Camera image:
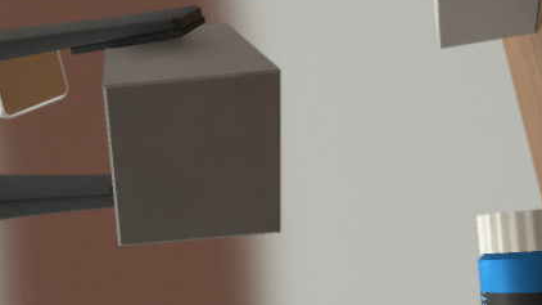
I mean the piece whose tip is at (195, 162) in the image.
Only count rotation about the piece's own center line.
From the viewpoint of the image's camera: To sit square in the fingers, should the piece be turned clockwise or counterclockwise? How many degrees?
counterclockwise, 9.0°
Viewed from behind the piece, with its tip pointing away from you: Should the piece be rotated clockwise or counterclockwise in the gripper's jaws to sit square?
clockwise
